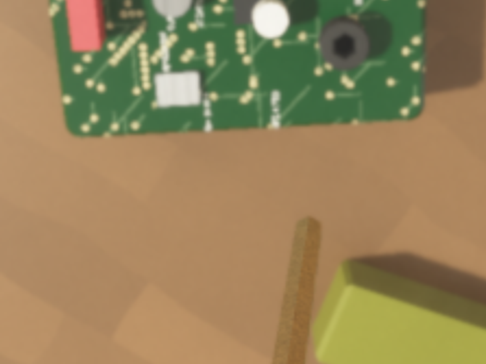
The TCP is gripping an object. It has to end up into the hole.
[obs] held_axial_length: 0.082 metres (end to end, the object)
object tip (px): (309, 227)
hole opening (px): (345, 46)
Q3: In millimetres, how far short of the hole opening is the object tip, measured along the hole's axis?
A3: Unclear when looking along the axis: roughly 47 to 66 mm. A look from the side would settle it.
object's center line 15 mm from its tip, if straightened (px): (317, 277)
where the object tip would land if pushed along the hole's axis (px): (287, 102)
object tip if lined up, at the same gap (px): (393, 151)
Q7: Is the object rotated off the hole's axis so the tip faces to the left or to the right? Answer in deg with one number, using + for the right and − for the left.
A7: +8
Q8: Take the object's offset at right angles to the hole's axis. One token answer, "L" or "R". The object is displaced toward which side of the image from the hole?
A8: L
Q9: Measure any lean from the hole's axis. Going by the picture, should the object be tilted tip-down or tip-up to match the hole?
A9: tip-down
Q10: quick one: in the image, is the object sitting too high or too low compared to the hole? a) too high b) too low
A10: b
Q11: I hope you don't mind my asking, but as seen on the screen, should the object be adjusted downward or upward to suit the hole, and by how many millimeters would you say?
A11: Upward, 10.1 mm
